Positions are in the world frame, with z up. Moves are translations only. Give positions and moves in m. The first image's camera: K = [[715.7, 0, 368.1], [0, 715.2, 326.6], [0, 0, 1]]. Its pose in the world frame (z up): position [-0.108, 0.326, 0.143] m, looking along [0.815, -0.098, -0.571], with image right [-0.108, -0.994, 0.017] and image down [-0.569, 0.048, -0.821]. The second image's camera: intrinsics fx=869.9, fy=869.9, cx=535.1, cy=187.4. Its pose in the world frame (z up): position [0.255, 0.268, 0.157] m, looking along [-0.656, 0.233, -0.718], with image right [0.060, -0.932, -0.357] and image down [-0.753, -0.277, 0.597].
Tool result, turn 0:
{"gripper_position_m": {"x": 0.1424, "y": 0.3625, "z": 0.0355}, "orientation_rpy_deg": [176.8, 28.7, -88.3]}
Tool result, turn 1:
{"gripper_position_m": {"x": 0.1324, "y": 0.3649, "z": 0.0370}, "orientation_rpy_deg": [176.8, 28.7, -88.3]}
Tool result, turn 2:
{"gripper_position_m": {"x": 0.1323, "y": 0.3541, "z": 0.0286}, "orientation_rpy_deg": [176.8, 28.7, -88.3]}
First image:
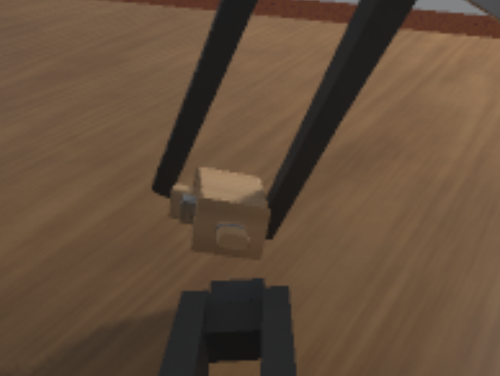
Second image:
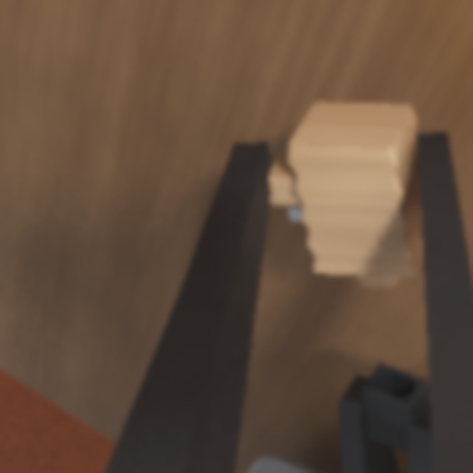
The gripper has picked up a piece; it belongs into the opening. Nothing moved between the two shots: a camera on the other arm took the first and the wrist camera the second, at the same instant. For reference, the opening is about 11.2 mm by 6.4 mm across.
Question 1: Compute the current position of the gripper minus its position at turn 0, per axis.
{"x": -0.0101, "y": -0.0084, "z": -0.0069}

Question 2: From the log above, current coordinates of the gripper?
{"x": 0.1323, "y": 0.3541, "z": 0.0286}

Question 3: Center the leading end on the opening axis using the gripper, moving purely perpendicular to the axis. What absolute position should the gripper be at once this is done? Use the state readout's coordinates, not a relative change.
{"x": 0.1321, "y": 0.3505, "z": 0.0327}
